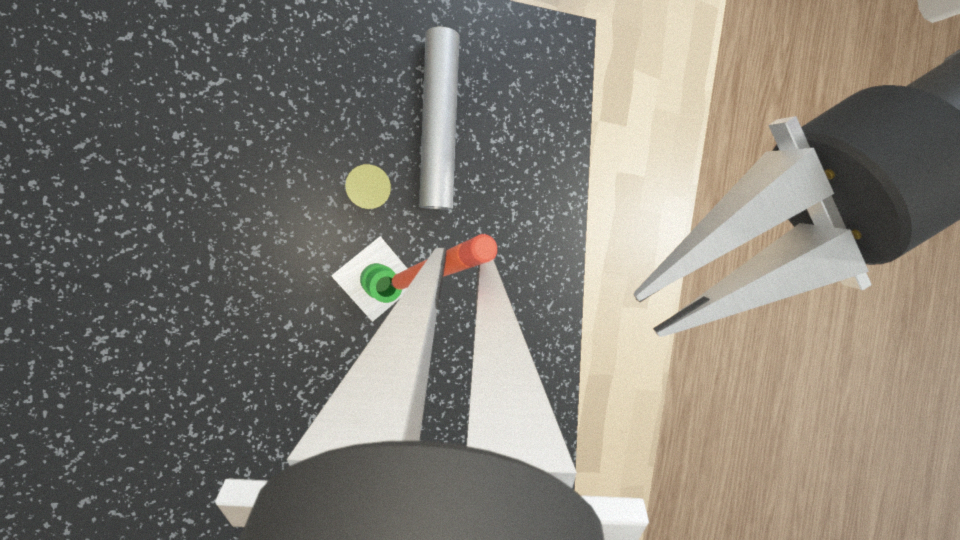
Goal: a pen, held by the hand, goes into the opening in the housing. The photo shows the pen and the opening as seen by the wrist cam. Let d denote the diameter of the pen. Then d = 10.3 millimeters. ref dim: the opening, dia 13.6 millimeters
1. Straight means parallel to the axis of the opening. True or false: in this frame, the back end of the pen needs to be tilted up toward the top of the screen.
False
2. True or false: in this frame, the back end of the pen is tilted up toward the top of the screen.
True
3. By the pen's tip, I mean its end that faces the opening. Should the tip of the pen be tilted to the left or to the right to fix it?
The tip should be tilted to the right.
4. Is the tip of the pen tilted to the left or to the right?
The tip is tilted to the left.
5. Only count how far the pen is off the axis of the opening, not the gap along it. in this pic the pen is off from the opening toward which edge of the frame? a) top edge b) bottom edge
a
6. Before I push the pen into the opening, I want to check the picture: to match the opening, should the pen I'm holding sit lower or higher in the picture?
lower
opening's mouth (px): [386, 286]
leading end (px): [391, 284]
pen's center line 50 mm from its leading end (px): [412, 276]
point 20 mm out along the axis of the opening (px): [390, 289]
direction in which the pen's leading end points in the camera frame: [-0.40, 0.13, 0.91]
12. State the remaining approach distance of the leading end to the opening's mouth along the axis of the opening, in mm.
Unclear when looking along the axis: roughly 0 to 16 mm. A look from the side would help.
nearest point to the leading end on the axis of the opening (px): [386, 287]
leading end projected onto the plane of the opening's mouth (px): [391, 284]
